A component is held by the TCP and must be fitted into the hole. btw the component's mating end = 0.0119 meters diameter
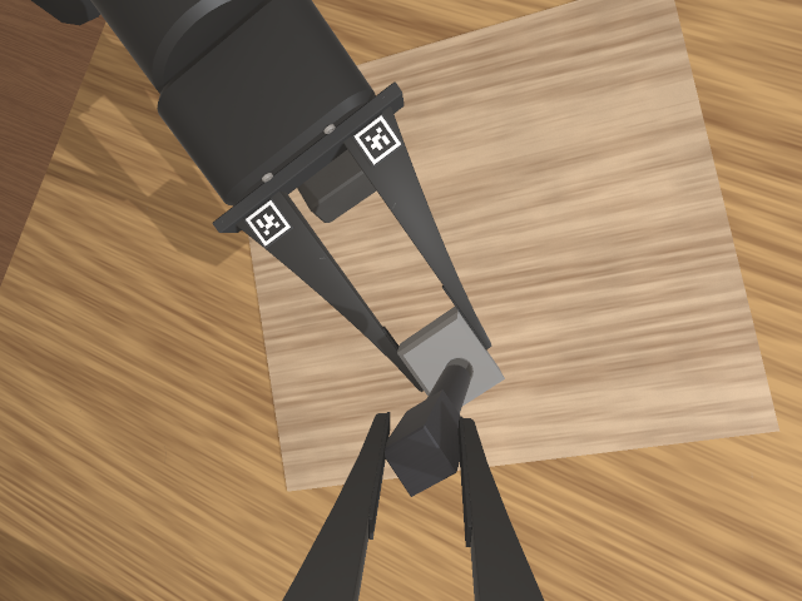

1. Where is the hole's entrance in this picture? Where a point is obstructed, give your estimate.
[458, 371]
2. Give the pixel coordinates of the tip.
[455, 378]
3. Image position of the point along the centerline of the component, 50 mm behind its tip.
[433, 426]
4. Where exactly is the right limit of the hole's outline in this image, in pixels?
[471, 369]
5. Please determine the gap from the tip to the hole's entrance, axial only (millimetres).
23.6 mm
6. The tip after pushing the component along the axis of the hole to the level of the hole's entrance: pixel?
[453, 362]
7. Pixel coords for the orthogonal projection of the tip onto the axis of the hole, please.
[461, 388]
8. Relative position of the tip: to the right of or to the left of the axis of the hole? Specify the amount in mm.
Left, 1.5 mm
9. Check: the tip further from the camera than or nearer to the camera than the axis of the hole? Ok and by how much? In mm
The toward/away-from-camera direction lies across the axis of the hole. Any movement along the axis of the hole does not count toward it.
Nearer, 4.6 mm
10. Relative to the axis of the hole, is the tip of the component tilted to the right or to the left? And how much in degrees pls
Right, 10°
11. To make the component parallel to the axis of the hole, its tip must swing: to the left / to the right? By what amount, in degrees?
Left, 10°
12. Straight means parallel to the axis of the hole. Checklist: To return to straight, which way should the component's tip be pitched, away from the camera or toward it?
The tip should be pitched 2° toward the camera.
